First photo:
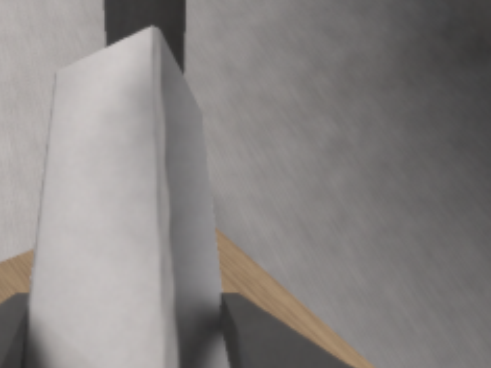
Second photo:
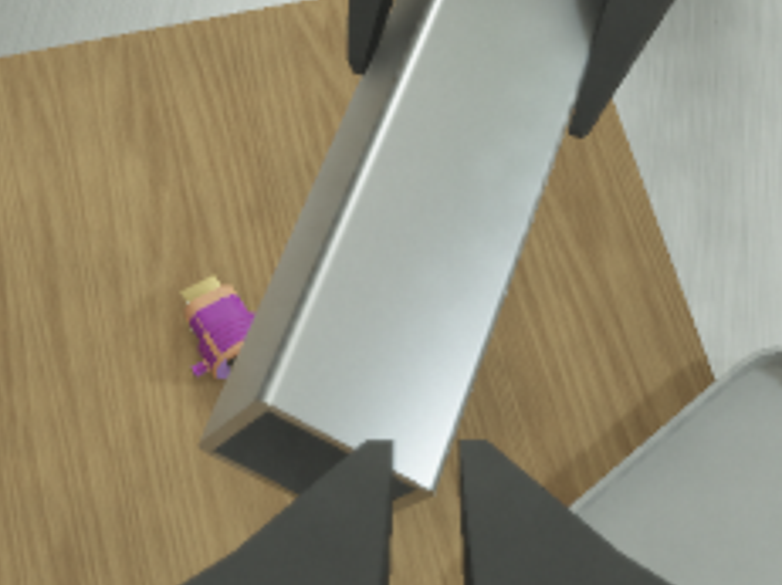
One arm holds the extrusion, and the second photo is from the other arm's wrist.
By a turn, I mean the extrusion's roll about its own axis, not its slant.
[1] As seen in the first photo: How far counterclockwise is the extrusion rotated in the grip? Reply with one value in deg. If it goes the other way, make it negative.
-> 27
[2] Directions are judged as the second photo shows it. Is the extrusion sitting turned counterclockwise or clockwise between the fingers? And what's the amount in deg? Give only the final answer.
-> 27 deg clockwise
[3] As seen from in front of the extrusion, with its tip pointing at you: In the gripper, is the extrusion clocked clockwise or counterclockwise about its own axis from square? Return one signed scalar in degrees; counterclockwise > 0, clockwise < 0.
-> -27
